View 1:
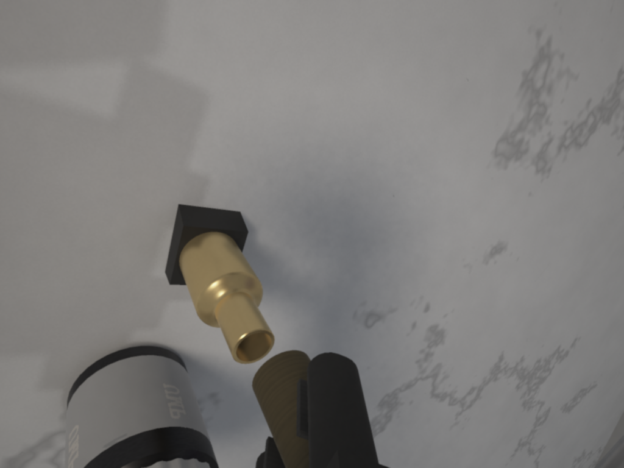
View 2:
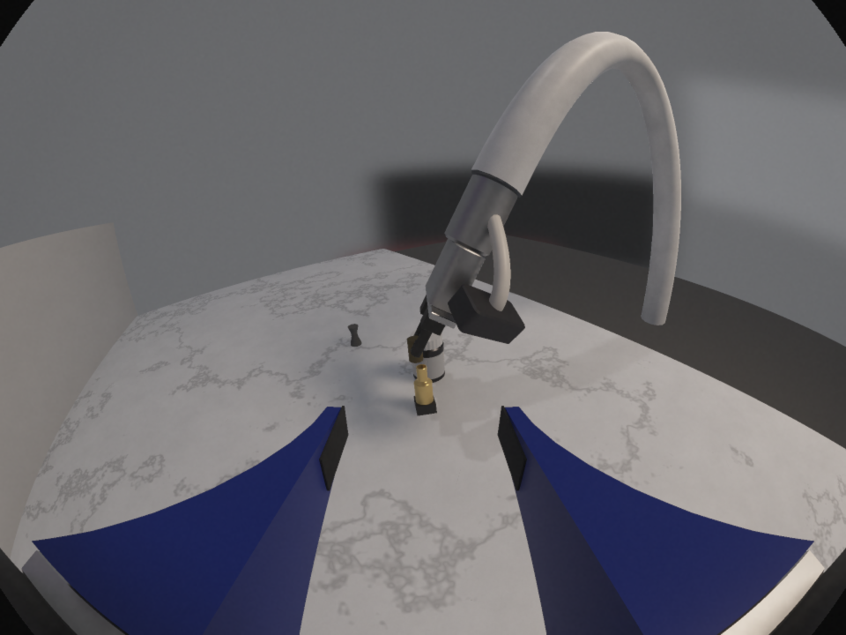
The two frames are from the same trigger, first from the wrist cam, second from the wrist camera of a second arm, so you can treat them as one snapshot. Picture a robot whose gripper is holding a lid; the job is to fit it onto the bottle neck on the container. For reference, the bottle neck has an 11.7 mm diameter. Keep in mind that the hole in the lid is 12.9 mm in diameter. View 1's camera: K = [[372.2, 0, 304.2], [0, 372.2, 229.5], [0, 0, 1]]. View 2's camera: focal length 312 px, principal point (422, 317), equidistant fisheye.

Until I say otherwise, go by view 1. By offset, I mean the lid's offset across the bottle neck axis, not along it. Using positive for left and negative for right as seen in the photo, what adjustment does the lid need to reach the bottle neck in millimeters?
+3.0 mm
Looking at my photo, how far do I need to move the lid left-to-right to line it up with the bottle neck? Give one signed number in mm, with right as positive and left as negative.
-3.0 mm
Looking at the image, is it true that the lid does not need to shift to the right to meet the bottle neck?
Yes
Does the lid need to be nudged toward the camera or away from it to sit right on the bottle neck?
Toward it
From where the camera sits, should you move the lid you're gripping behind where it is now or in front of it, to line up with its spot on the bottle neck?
In front
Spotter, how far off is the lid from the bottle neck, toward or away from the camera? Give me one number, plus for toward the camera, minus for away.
-3.8 mm
